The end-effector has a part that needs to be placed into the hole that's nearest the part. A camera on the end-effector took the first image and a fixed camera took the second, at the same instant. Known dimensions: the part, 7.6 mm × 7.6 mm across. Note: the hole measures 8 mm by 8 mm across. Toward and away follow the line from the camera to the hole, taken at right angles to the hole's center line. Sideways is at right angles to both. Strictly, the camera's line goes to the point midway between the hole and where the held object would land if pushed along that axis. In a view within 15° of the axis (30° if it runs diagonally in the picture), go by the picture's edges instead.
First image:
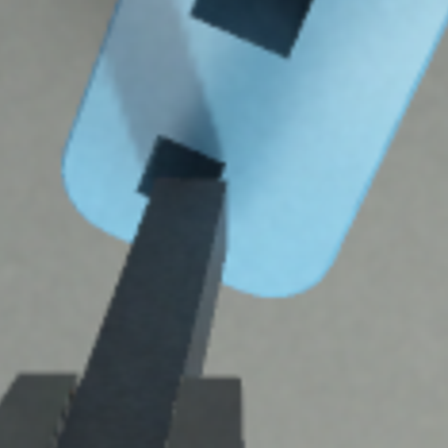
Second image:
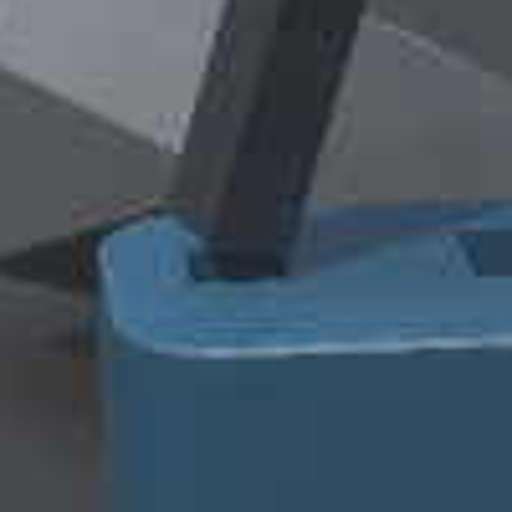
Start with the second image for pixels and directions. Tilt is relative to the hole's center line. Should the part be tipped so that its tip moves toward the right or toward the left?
Its tip should move toward the right.
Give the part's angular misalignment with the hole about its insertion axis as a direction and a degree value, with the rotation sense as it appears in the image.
anticlockwise 22 deg
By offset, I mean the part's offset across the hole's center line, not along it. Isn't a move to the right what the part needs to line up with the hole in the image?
Yes
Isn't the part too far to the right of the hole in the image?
No
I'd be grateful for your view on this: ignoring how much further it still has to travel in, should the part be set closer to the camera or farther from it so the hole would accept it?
farther
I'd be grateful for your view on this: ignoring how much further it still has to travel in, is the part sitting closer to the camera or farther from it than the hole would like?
closer
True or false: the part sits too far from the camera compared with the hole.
False
